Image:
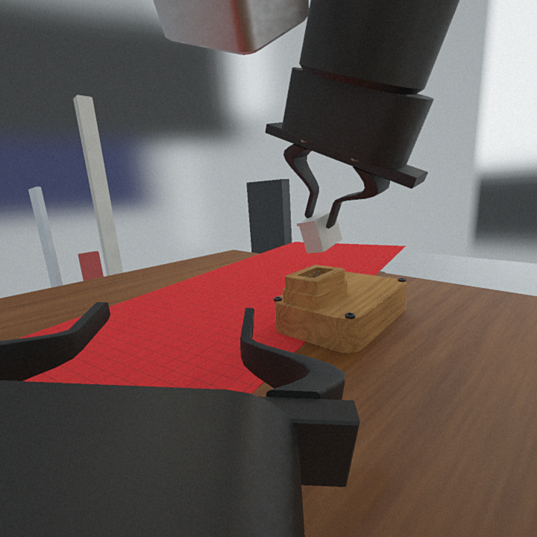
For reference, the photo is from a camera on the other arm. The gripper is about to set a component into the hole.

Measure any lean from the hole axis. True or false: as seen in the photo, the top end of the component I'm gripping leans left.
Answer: True

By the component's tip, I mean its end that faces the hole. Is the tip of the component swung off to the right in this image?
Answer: Yes.

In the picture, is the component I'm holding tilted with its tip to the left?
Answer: No

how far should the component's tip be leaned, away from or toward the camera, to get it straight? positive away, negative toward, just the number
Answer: -4°

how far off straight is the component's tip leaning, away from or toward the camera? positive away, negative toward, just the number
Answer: +4°

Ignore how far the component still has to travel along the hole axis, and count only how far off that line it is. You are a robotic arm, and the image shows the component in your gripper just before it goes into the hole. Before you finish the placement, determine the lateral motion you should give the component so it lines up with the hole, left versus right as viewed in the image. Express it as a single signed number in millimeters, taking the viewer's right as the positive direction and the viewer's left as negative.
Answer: -7 mm

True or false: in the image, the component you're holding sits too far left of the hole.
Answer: False
